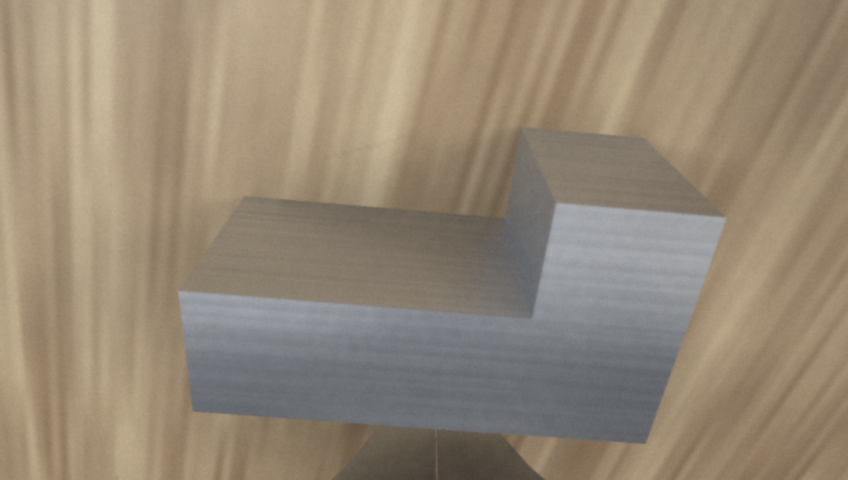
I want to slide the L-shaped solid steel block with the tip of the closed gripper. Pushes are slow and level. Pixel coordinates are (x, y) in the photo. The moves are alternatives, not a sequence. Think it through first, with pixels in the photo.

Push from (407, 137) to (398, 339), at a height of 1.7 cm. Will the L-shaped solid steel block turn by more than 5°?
Center of mass: (459, 292)
Looking along the push, its line passes 1.0 cm right of the center of mass.
Pushing on the right turns it counterclockwise.
Answer: Yes

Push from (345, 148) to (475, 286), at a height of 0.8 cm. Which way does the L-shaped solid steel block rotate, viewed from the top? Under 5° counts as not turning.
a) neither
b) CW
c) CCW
Center of mass: (459, 292)
The line of the push goes through the center of mass.
The fingertip meets that side 45° from head-on, so it slides along it, and the force ends up right of the center of mass.
That turns it counterclockwise.
Answer: c
